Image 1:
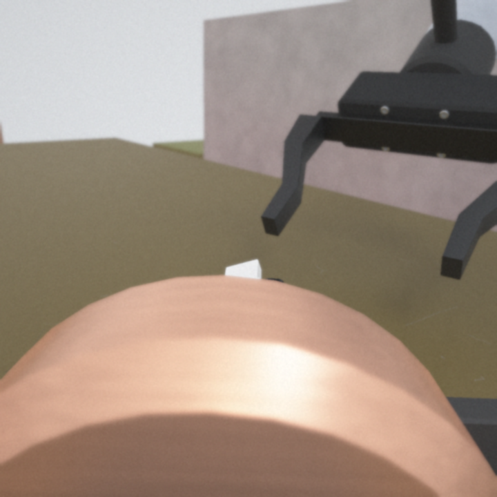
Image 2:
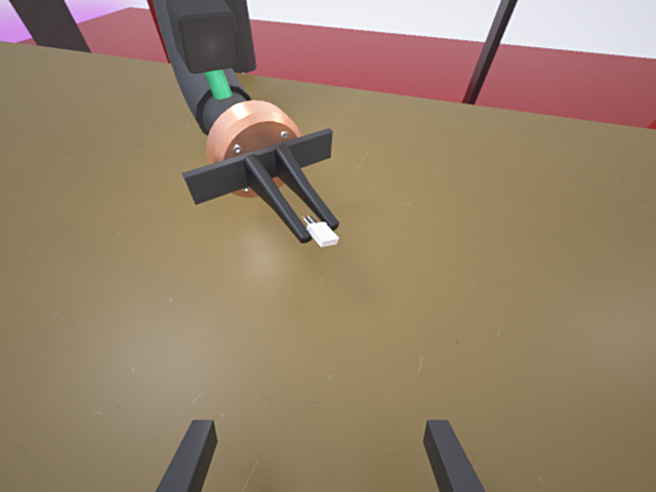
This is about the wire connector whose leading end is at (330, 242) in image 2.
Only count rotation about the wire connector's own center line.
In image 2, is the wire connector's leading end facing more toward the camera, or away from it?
Toward
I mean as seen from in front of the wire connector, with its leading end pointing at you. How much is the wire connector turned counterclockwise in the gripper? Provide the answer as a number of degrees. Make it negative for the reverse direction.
-19
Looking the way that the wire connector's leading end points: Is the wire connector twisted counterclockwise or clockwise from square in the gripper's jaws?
Counterclockwise
